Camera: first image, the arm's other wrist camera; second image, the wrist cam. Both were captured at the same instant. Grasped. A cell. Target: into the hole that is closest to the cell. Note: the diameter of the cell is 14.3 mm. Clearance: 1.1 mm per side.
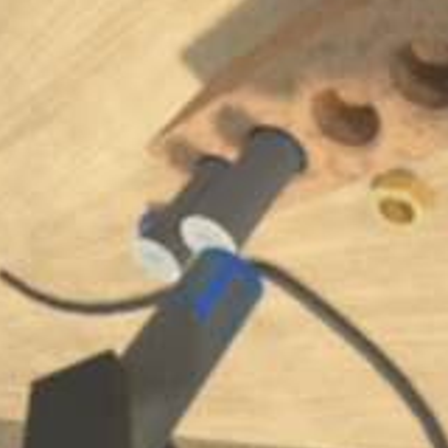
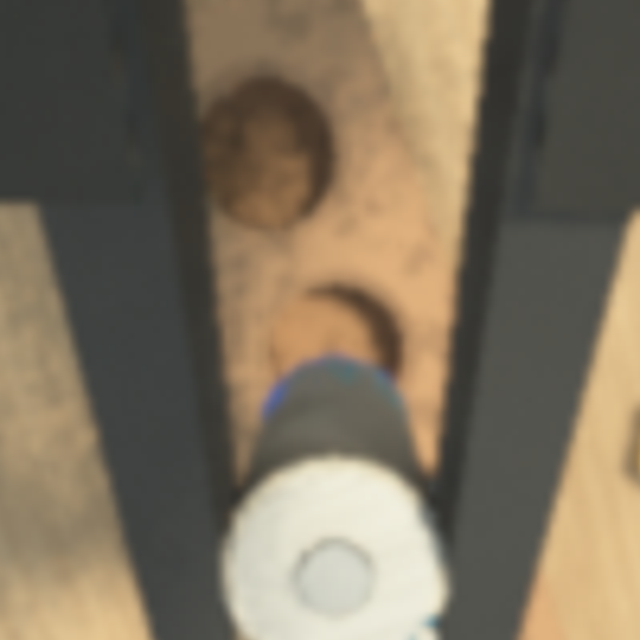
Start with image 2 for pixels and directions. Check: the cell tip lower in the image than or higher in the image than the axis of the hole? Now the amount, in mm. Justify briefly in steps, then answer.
Tip at (335, 436), hole at (337, 356)
Gap along the axis ≈ 51.5 mm
Pushed straight in, it lands at (335, 363)
Its miss has a component of 6.6 px toward the bottom of the picture
Scale that way ≈ 8.59 px/mm
Offset = 6.6 / 8.59 = 0.8 mm
Final answer: 0.8 mm lower
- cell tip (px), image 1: (230, 273)
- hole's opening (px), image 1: (341, 122)
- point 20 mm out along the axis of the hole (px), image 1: (304, 174)
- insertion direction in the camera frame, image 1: [0.59, -0.58, 0.56]
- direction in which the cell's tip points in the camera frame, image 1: [0.60, -0.58, 0.55]
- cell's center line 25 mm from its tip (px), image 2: (335, 492)
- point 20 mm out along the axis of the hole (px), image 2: (337, 379)
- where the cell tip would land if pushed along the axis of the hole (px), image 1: (338, 121)
